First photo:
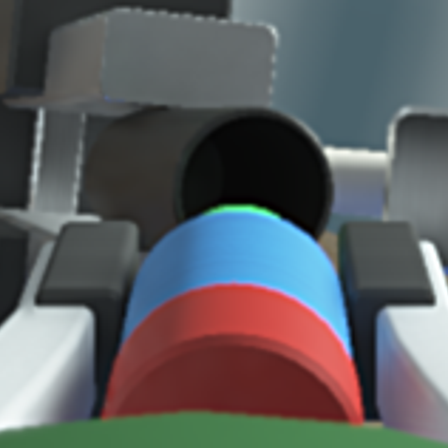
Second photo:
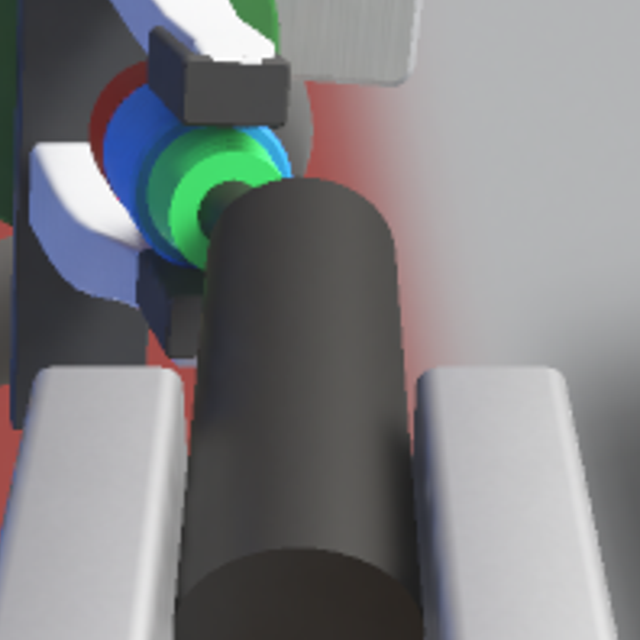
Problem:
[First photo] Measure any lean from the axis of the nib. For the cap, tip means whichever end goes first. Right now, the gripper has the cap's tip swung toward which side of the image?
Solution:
Right

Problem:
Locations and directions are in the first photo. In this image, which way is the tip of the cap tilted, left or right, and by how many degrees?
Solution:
Right, 16 degrees

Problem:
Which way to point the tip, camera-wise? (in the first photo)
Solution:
Away from the camera.

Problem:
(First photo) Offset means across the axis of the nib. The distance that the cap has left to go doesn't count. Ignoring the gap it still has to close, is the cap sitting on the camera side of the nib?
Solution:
Yes

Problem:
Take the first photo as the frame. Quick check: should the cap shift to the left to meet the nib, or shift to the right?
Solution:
It should shift to the left.

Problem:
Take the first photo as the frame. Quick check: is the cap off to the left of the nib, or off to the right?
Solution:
It's off to the right.

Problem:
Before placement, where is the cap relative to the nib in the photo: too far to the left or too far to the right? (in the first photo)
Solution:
It's too far to the right.
